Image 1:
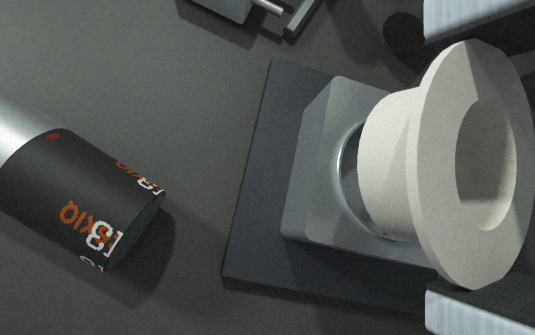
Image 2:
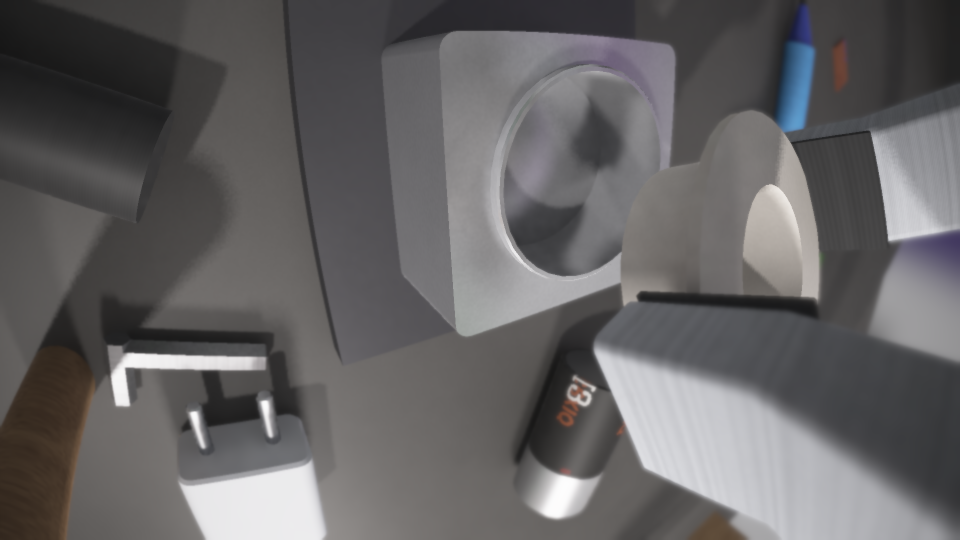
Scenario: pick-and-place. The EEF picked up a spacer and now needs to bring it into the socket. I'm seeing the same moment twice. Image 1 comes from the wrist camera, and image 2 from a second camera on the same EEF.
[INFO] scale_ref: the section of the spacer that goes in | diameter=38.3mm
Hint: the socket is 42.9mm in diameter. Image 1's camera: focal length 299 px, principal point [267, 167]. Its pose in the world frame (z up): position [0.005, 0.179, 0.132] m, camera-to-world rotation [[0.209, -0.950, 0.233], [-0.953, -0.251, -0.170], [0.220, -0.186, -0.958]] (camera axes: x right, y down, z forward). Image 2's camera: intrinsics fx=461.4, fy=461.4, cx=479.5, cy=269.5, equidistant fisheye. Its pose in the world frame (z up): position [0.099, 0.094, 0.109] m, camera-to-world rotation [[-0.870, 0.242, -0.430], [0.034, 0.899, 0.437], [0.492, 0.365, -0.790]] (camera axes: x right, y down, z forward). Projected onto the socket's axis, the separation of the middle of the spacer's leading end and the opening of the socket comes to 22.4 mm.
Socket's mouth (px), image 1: [398, 174]
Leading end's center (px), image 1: [407, 165]
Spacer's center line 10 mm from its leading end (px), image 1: [447, 164]
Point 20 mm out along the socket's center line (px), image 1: [443, 163]
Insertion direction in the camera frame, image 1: [-0.22, 0.19, 0.96]
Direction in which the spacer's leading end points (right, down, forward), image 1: [-0.52, 0.00, 0.85]
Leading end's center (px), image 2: [686, 270]
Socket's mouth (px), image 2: [593, 177]
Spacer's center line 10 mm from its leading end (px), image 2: [733, 270]
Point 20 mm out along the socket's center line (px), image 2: [670, 204]
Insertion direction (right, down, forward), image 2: [-0.49, -0.37, 0.79]
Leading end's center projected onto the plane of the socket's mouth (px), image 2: [605, 232]
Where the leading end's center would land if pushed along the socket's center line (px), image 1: [363, 178]
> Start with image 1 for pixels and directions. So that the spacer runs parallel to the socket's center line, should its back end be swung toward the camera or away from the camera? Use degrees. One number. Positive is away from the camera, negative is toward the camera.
-16.3
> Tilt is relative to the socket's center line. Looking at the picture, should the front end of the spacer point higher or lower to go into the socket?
lower
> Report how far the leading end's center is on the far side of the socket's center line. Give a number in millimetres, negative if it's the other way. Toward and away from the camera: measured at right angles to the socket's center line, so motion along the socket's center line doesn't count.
-13.5
